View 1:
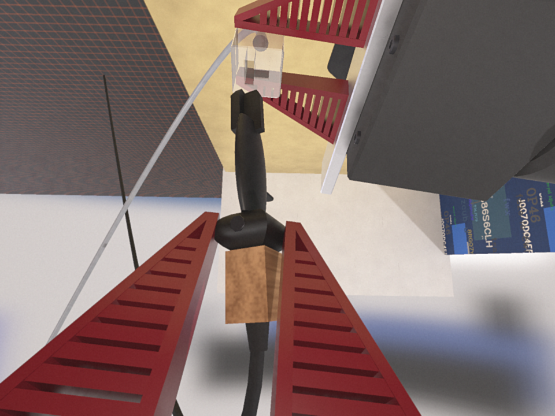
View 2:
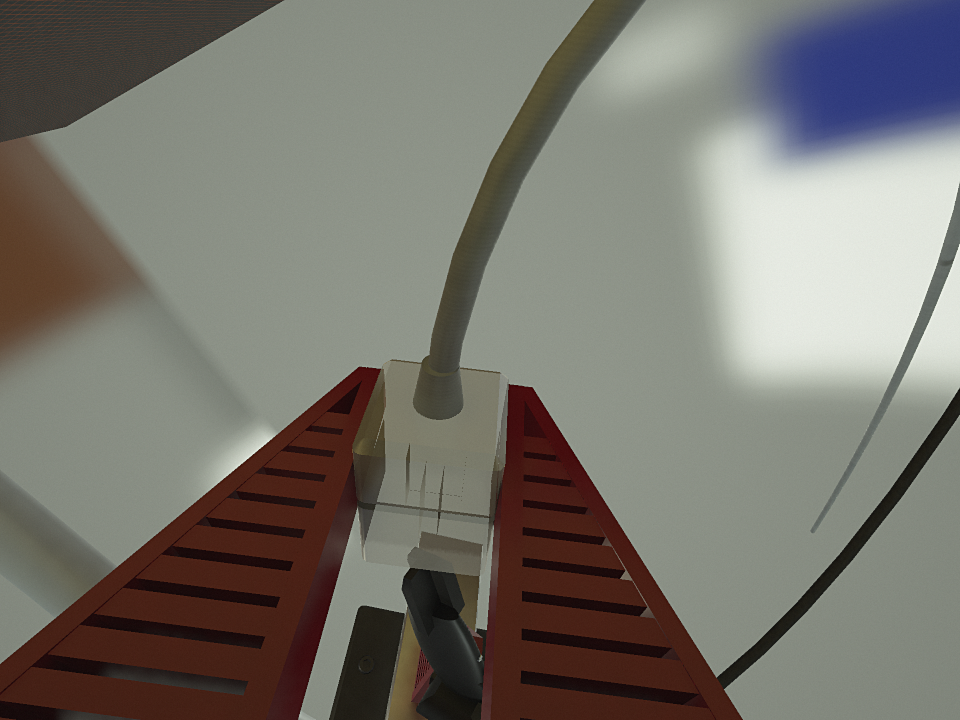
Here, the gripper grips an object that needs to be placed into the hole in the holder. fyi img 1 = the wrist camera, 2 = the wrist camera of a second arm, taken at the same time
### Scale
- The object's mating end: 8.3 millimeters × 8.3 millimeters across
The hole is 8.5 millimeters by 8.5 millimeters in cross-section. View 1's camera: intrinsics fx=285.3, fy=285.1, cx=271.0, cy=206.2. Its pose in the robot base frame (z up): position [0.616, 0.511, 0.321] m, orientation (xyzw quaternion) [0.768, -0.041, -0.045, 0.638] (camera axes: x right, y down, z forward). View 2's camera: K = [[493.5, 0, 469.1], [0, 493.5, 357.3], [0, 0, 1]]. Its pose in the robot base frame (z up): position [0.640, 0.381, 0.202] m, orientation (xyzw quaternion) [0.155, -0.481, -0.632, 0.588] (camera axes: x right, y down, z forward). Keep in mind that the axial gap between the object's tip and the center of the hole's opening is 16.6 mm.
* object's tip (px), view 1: (248, 94)
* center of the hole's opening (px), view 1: (256, 73)
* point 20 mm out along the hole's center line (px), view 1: (252, 106)
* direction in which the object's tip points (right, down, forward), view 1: [-0.06, -0.93, 0.35]
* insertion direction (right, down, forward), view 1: [0.03, -0.79, 0.61]
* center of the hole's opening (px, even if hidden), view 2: (431, 517)
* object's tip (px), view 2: (417, 564)
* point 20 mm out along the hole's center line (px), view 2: (427, 584)
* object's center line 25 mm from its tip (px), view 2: (447, 646)
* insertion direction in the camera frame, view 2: [0.08, -0.80, -0.60]
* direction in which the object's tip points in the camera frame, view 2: [-0.19, -0.86, -0.48]
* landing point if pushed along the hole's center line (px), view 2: (419, 507)
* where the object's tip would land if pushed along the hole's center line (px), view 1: (252, 67)

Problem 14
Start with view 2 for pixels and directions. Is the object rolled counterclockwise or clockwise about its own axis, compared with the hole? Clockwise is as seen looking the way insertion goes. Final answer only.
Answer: counterclockwise

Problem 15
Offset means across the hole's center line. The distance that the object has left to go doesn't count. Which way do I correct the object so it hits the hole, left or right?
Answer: right

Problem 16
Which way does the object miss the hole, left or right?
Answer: left

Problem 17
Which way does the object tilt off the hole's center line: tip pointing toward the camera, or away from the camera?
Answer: away

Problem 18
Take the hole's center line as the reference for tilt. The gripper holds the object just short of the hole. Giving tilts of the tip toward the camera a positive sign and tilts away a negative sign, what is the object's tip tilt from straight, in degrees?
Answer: -8°

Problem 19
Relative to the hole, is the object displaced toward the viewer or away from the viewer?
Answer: Away from the viewer

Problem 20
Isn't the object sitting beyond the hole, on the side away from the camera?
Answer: Yes

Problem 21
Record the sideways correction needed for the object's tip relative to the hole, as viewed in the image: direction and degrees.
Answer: Right, 15°

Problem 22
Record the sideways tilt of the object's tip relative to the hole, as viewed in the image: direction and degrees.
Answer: Left, 15°

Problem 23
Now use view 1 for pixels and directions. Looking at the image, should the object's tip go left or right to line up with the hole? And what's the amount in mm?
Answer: 1.7 mm right
